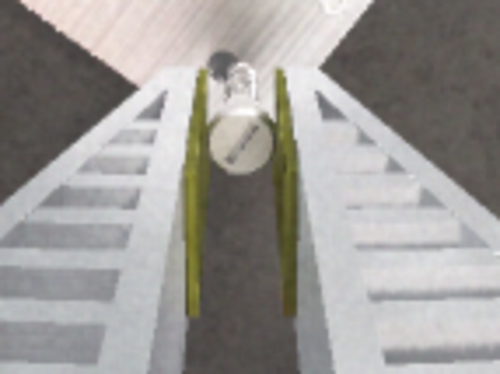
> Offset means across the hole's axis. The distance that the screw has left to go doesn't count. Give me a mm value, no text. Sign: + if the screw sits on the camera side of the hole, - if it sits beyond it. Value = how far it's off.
-1
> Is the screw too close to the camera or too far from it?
Too far
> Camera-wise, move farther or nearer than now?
Nearer
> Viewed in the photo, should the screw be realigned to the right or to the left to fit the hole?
Left
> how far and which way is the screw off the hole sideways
3 mm right
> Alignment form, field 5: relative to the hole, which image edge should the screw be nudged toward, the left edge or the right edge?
Left edge
